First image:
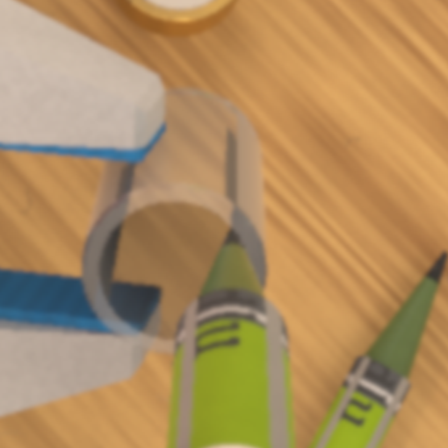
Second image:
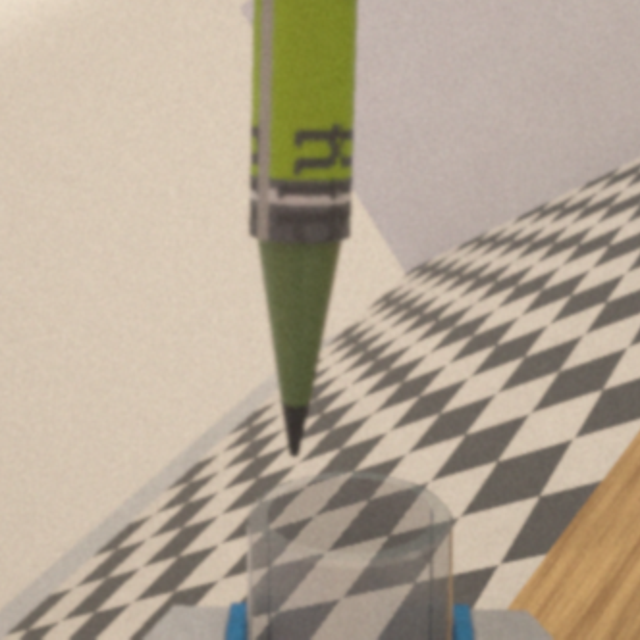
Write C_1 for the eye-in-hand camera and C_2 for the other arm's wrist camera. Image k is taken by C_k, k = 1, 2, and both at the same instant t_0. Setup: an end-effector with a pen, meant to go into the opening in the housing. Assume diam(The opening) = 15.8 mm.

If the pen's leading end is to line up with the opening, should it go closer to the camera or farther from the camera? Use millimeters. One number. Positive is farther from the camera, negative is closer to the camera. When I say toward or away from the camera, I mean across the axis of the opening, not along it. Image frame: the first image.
5.8
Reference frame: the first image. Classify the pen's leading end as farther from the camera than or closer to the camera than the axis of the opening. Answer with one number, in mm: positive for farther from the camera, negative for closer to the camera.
-5.8
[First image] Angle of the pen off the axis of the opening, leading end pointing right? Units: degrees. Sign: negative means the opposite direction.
0
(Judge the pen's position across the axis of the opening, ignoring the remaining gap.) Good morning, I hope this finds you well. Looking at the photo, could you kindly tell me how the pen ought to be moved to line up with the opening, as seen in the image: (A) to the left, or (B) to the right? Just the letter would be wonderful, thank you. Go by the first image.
A
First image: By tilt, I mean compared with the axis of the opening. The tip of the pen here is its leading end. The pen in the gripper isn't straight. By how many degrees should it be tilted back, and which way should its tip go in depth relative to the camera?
2°, tip away from the camera
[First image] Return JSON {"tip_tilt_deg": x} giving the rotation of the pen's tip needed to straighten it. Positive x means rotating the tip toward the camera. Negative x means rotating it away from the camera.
{"tip_tilt_deg": -2}
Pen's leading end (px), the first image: (232, 234)
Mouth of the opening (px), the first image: (174, 271)
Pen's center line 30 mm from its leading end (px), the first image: (231, 381)
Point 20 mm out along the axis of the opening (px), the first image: (165, 359)
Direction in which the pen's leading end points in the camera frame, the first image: [0.00, -0.30, 0.95]
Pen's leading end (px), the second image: (294, 455)
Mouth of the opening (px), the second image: (350, 512)
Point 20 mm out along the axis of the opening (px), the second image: (350, 306)
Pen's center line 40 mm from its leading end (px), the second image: (304, 56)
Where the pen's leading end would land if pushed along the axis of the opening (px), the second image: (294, 485)
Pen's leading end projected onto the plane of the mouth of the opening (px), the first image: (232, 222)
